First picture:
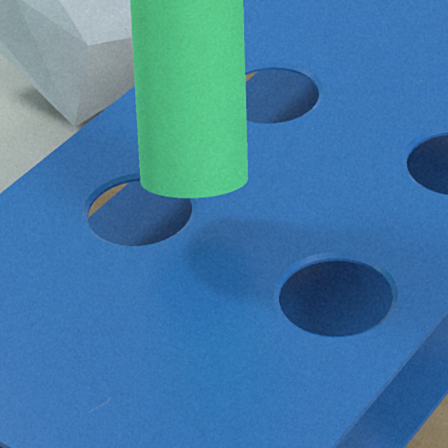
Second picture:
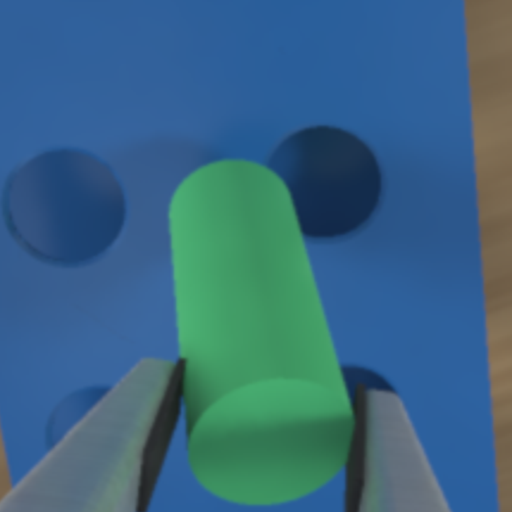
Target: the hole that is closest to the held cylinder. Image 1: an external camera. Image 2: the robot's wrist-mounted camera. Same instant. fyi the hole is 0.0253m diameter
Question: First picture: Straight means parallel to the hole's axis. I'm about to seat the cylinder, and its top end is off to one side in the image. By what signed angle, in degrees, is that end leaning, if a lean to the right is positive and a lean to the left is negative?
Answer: 4°

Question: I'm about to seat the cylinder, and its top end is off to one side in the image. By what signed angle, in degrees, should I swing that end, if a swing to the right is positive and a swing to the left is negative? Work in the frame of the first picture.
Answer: -4°

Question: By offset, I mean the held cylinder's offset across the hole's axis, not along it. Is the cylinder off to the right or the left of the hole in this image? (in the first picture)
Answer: The right

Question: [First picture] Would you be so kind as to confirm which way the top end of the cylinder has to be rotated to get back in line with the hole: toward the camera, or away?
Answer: Toward

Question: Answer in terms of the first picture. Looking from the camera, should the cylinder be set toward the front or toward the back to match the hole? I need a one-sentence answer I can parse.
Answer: It should be set toward the back.

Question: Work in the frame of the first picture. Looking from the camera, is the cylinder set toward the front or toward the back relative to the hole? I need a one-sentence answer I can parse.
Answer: It is set toward the front.

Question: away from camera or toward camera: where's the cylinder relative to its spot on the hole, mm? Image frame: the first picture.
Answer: toward camera, 11.7 mm
